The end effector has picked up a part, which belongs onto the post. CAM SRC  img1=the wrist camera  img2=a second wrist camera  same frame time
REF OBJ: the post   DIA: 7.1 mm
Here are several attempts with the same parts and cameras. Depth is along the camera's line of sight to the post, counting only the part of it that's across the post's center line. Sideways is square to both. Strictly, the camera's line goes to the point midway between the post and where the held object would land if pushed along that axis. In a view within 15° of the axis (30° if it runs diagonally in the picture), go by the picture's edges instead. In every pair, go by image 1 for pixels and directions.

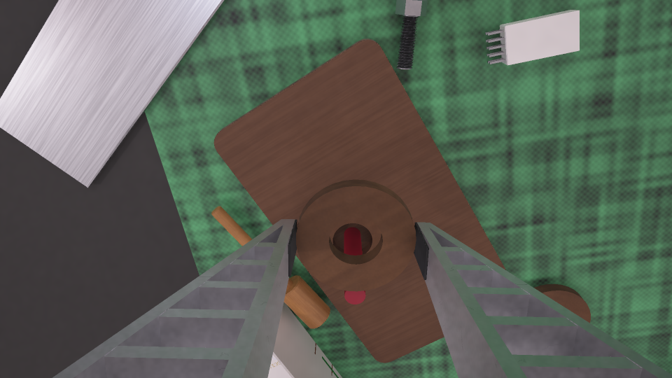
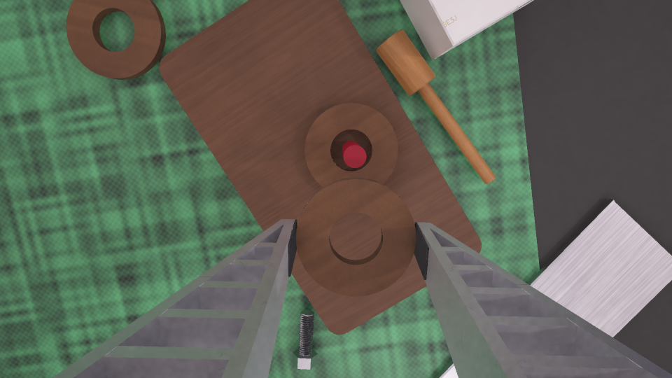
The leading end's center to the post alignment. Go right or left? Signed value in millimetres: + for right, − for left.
-1
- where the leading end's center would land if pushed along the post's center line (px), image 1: (355,231)

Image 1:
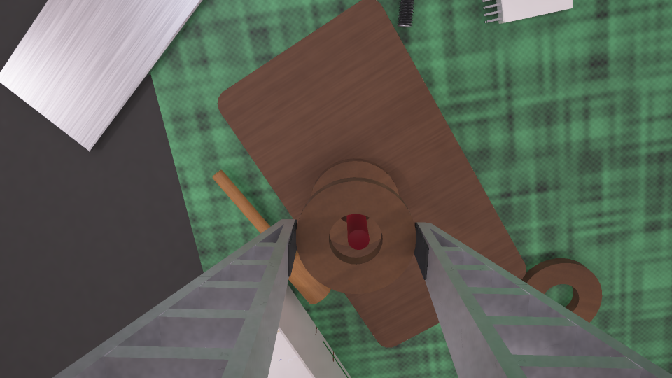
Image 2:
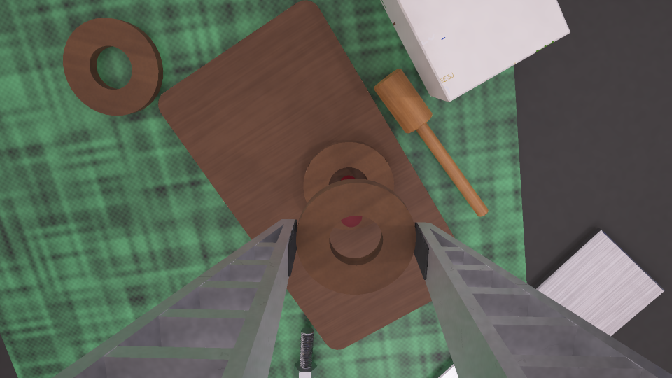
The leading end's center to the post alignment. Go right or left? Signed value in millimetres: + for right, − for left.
1
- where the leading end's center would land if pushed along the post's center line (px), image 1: (355,227)

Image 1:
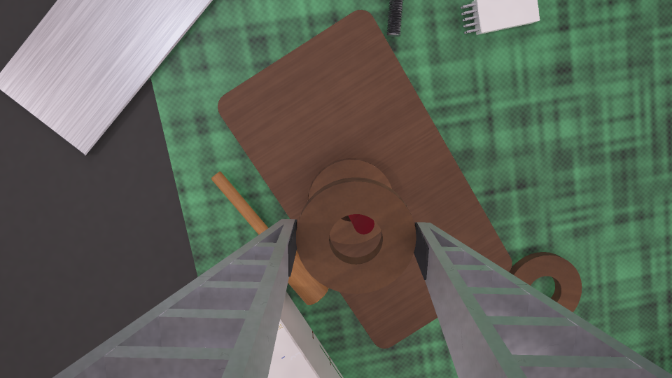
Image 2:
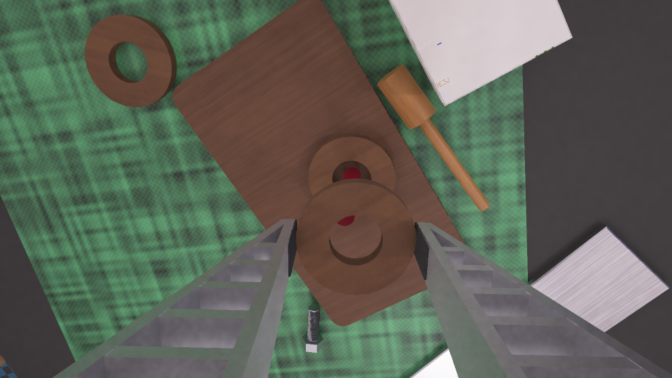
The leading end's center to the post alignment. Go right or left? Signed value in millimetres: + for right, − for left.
4
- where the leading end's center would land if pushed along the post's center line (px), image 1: (350,223)
